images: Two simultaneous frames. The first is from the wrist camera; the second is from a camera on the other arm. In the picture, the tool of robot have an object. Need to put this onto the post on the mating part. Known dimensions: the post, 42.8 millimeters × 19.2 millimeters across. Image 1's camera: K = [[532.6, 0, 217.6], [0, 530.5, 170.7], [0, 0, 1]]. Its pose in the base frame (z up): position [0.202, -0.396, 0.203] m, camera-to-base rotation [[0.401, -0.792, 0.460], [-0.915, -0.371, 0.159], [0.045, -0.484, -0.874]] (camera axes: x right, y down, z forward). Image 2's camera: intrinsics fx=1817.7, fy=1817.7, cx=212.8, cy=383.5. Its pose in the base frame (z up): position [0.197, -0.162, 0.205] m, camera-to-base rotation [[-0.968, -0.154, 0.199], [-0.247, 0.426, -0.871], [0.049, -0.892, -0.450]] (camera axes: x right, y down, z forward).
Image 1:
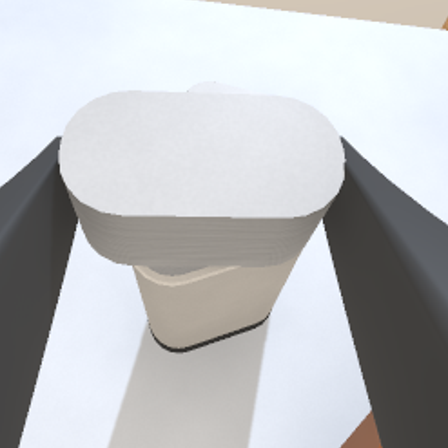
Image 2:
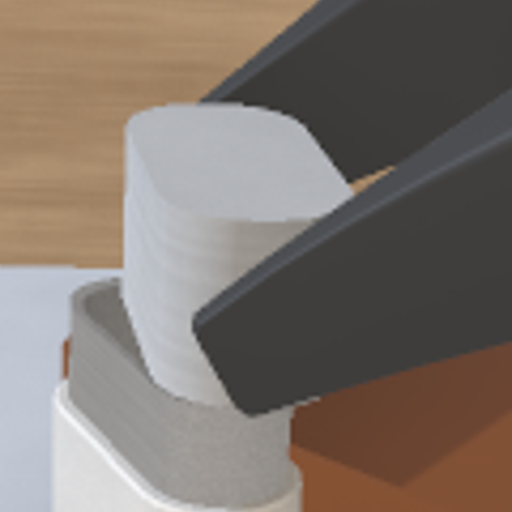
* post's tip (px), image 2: (177, 336)
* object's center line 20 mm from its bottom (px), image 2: (232, 190)
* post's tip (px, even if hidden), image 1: (226, 195)
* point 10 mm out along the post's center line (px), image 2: (180, 269)
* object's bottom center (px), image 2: (225, 332)
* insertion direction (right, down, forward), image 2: [-0.05, 0.89, 0.45]
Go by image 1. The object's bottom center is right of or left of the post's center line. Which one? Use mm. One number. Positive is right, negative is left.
-6
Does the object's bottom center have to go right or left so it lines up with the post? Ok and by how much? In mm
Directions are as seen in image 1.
right, 6 mm
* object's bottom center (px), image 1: (198, 211)
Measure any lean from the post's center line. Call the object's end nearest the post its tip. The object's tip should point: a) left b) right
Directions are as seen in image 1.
b
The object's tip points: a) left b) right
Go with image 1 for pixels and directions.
a
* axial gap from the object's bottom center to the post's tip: 3 mm
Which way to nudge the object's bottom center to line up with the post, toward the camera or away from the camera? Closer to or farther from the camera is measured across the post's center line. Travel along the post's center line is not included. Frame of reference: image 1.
away
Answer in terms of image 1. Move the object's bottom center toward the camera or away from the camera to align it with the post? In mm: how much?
away, 6 mm
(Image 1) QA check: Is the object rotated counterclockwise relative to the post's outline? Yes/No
No
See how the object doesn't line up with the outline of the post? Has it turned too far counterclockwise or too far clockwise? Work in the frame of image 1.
clockwise
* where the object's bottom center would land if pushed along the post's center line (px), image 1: (198, 217)
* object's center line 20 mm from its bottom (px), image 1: (203, 164)
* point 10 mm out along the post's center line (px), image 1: (228, 173)
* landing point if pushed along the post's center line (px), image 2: (223, 354)
